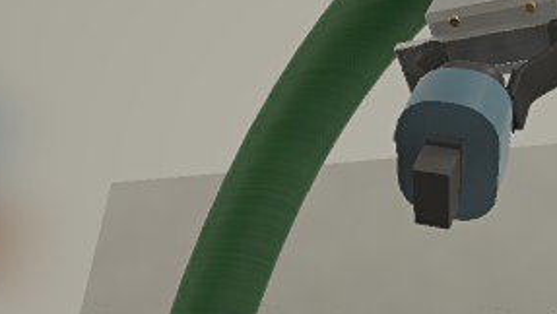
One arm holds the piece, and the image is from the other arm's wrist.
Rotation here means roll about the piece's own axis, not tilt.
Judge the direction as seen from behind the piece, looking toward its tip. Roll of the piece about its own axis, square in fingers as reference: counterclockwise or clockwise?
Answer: Counterclockwise

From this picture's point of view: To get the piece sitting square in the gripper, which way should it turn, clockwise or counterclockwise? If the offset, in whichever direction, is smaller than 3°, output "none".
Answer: Counterclockwise

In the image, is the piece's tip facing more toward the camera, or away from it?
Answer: Toward

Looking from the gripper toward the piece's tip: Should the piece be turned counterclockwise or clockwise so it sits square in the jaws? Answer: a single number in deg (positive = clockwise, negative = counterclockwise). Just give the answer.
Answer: +17.7

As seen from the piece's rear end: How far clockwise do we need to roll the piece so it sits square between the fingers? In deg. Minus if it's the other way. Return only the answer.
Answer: +17.7
